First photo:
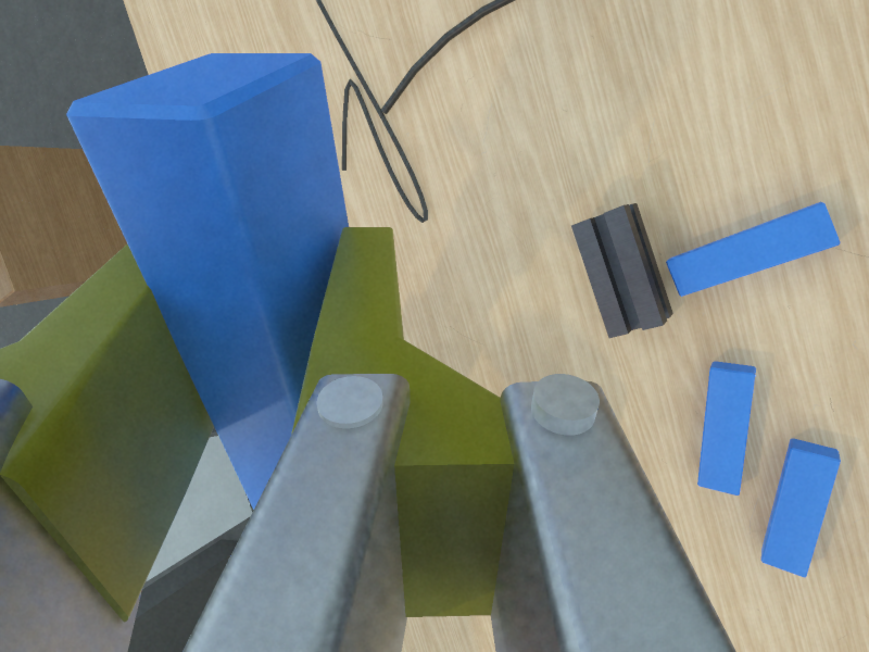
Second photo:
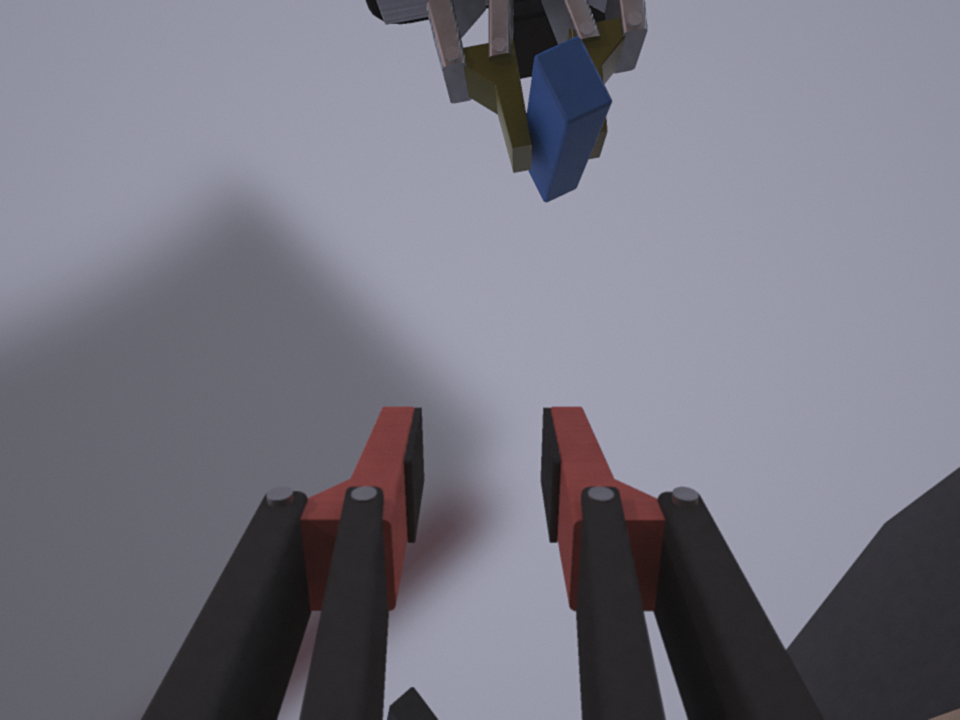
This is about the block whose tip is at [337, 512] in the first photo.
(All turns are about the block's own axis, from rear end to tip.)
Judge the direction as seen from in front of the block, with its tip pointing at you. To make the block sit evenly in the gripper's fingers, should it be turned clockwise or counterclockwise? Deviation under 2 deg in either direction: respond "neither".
clockwise
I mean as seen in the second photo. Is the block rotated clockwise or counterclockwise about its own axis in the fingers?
counterclockwise
